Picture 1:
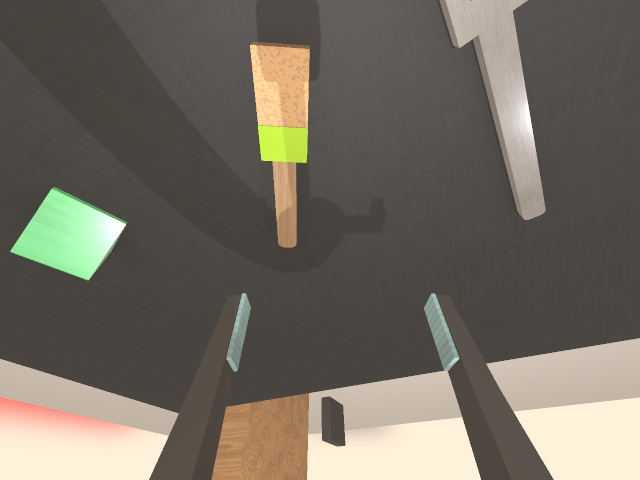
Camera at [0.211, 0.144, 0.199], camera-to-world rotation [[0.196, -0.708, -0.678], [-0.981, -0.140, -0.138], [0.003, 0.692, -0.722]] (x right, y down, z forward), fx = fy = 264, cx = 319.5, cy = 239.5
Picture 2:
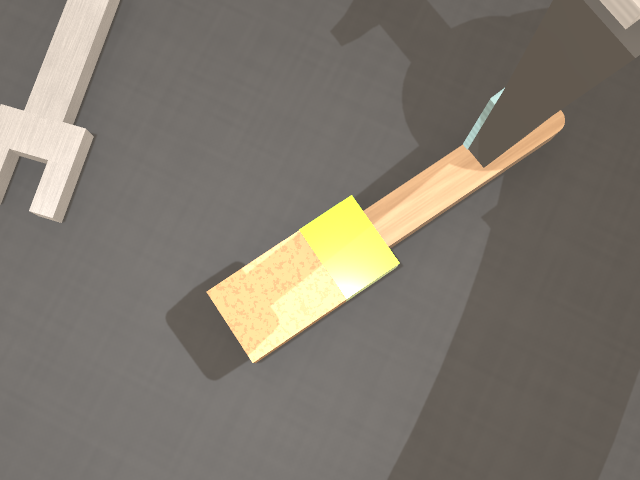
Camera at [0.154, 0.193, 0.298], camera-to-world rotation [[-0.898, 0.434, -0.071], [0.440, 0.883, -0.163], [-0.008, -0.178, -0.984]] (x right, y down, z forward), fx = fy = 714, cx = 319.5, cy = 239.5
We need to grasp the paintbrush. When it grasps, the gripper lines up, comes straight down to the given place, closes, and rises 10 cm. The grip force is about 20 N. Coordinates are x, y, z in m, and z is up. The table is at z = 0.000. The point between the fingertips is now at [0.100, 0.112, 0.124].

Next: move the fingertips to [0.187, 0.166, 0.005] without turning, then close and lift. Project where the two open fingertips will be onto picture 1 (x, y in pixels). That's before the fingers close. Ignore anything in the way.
[195, 30] and [351, 31]

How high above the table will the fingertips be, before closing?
0.005 m

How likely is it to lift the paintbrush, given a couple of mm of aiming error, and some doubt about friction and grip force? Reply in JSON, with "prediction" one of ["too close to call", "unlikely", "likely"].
{"prediction": "too close to call"}

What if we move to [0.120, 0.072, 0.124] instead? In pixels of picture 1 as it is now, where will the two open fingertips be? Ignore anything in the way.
[334, 286] and [524, 286]

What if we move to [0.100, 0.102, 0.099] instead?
[275, 266] and [431, 266]

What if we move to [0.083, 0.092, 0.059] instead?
[293, 241] and [415, 241]

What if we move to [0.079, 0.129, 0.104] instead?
[225, 288] and [374, 288]

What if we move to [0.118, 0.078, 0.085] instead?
[321, 232] and [476, 232]

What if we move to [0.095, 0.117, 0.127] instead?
[236, 311] and [413, 311]

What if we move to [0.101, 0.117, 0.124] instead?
[238, 298] and [417, 298]

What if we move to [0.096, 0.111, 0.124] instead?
[250, 305] and [424, 305]
